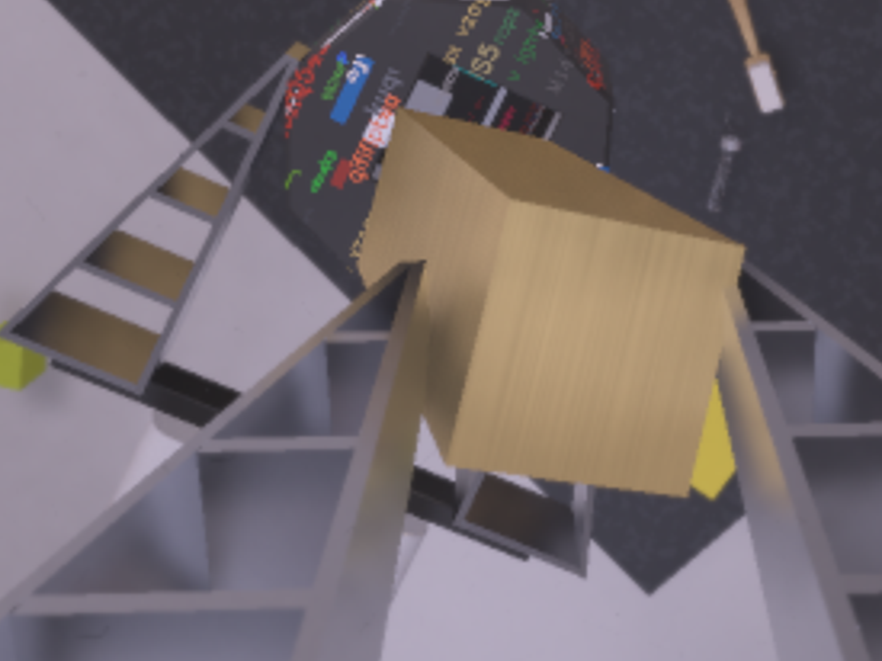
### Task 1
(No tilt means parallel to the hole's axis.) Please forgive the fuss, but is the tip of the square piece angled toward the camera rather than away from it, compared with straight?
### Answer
No

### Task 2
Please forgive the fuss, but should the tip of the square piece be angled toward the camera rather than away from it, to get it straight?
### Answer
Yes

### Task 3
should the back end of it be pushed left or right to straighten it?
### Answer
left

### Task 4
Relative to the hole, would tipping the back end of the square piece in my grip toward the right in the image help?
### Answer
No

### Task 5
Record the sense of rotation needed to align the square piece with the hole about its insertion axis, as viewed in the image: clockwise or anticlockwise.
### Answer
clockwise

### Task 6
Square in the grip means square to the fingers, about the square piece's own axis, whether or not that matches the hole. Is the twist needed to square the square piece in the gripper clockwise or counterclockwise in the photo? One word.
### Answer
counterclockwise

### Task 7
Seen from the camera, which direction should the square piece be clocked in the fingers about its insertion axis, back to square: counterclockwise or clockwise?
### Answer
counterclockwise

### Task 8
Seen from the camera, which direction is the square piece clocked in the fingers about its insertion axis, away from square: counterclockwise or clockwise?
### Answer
clockwise
